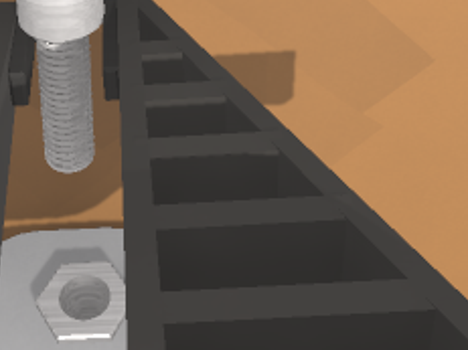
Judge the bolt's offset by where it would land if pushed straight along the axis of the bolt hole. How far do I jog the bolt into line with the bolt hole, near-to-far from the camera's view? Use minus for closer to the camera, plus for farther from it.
-1.3 mm
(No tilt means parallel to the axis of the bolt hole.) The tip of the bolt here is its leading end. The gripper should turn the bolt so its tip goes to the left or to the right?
So the tip goes to the right.
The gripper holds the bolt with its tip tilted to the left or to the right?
The tip is tilted to the left.
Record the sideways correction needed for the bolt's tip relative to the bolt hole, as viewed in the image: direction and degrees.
Right, 2°
